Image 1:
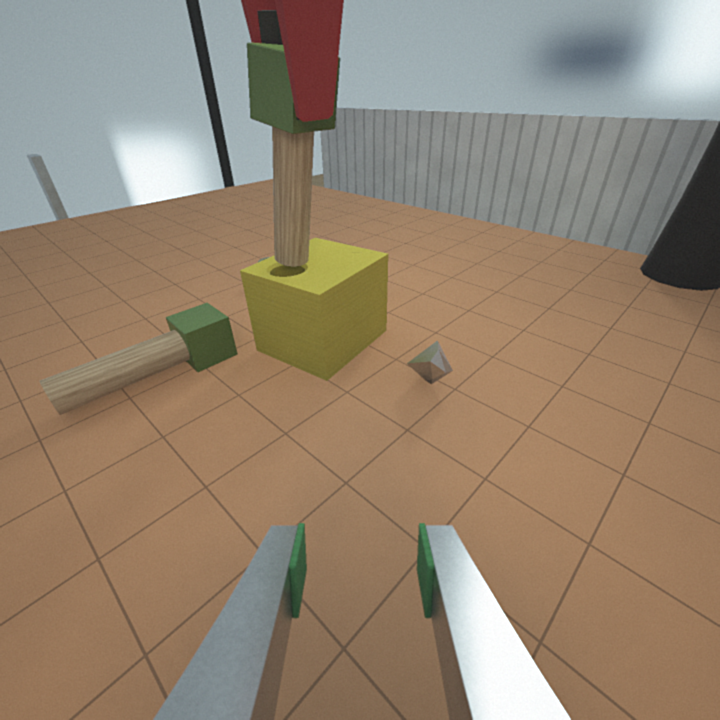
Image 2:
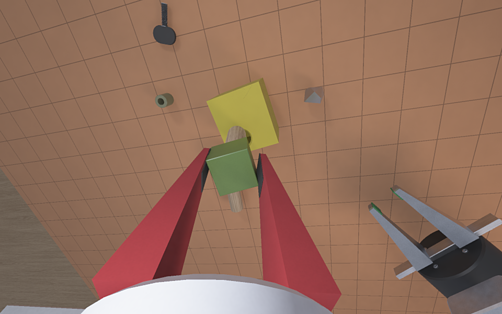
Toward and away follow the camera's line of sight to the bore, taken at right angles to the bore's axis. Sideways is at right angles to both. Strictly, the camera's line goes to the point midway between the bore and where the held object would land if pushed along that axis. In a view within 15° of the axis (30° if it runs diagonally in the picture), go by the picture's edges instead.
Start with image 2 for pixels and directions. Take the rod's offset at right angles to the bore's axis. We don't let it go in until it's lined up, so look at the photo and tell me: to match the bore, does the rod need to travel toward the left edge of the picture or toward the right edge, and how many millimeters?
Toward the right edge, 7.9 mm
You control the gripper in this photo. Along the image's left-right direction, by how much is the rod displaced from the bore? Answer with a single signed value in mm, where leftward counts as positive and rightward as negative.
+7.9 mm
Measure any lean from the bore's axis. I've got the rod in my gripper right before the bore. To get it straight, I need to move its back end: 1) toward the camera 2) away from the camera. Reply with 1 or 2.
2
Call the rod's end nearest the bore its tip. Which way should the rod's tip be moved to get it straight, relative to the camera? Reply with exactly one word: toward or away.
toward
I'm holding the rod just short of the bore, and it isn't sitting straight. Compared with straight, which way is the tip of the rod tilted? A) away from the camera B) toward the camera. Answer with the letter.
A
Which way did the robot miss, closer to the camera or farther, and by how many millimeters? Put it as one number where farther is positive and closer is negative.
-3.2 mm
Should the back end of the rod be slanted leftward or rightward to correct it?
It should be slanted leftward.
